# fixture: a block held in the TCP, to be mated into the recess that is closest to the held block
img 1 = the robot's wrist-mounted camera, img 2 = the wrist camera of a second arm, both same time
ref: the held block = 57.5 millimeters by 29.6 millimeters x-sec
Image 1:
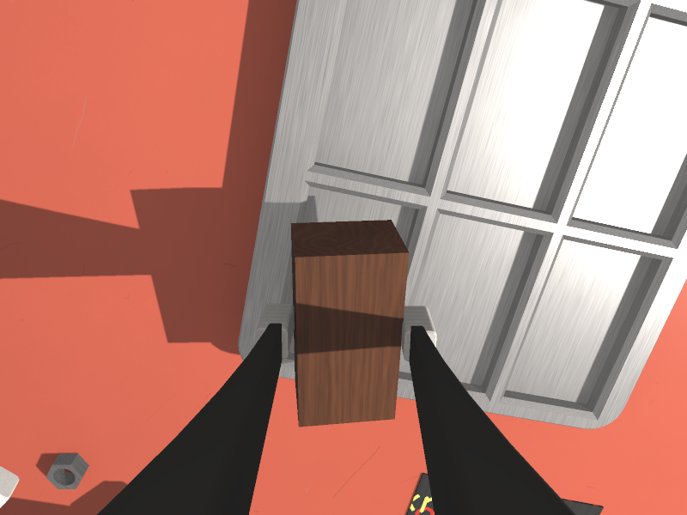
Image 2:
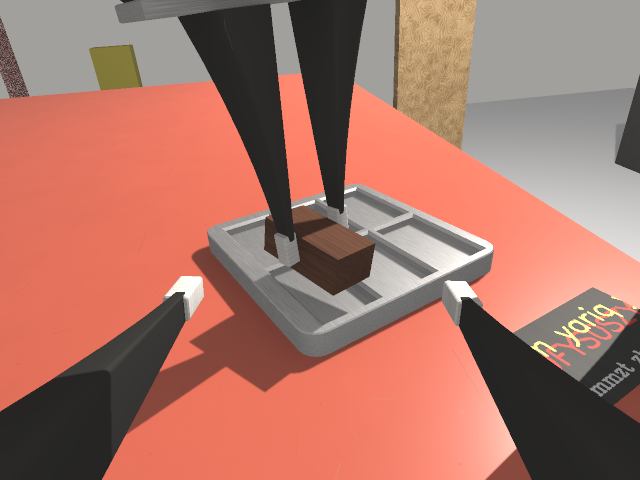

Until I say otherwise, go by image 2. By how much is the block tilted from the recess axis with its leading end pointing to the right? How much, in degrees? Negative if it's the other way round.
-9

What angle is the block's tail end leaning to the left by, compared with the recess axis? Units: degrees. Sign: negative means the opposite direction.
-9

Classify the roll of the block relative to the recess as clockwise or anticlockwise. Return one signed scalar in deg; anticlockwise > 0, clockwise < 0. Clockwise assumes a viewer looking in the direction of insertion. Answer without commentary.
12

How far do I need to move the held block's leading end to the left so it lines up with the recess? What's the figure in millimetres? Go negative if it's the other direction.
-1.7
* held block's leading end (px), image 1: (339, 304)
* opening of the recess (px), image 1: (343, 289)
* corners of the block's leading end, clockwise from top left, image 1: (290, 223), (391, 219), (381, 373), (294, 379)
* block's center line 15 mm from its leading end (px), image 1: (346, 332)
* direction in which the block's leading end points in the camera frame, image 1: [-0.13, -0.45, 0.88]
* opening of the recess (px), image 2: (319, 281)
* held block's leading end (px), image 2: (315, 262)
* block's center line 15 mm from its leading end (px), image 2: (317, 240)
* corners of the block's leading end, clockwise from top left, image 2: (264, 249), (300, 236), (369, 276), (333, 296)
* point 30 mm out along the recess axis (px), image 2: (316, 237)
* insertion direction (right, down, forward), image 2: [0.06, 0.88, 0.48]
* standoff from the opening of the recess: 13.8 mm
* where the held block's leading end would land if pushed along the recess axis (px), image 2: (316, 282)
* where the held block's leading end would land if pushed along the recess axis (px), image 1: (339, 287)

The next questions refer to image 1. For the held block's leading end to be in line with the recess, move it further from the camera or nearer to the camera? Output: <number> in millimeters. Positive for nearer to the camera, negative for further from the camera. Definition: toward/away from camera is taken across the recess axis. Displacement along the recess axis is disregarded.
-0.8
